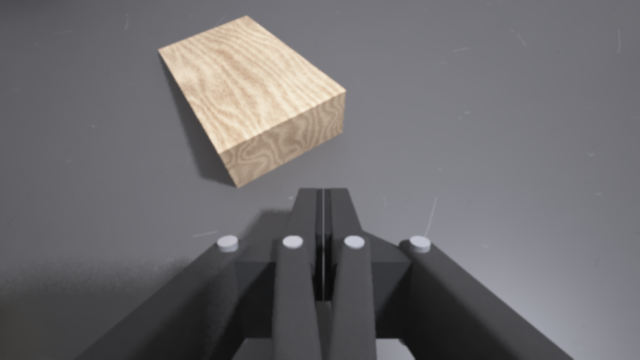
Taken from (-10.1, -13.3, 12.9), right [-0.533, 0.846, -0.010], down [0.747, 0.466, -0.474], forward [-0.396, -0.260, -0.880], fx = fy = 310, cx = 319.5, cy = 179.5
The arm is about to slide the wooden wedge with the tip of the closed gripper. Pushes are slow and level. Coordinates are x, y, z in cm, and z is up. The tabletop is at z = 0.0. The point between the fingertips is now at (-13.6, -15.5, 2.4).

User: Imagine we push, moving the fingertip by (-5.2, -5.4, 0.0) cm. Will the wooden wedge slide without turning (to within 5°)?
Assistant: No.

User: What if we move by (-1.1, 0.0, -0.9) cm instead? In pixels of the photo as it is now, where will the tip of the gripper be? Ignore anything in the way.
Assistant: (337, 204)

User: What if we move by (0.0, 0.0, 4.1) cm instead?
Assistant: (323, 156)

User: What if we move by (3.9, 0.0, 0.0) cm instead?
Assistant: (258, 315)

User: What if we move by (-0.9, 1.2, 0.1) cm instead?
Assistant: (364, 212)

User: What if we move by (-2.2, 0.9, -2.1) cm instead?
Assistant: (366, 205)
